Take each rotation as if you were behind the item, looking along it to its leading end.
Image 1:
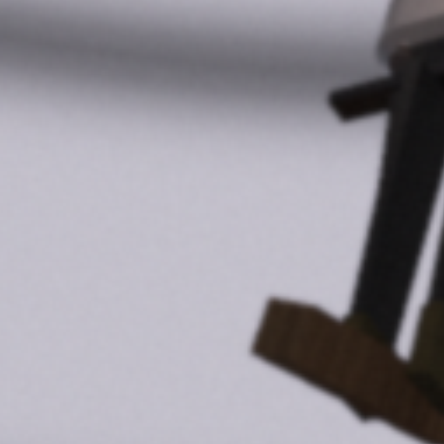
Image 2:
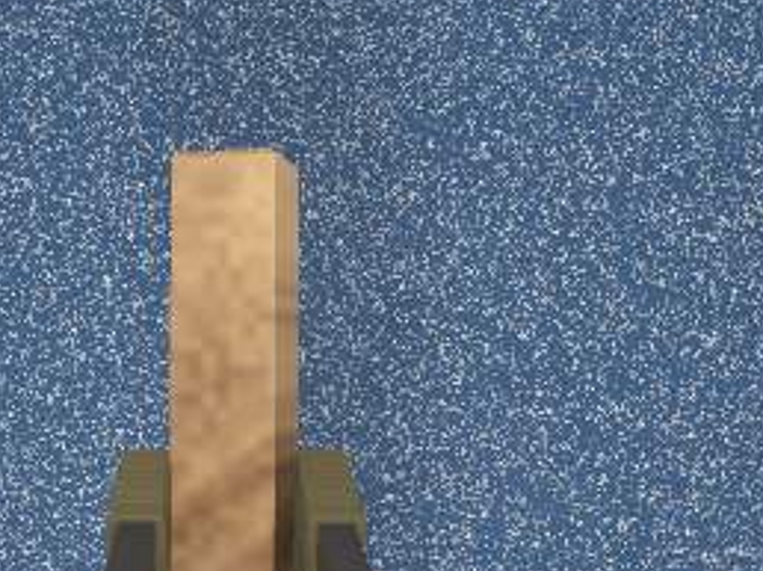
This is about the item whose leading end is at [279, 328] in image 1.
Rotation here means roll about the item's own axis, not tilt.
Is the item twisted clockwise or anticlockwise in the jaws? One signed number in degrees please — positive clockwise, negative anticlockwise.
-16

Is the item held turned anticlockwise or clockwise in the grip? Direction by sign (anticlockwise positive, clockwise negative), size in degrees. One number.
16
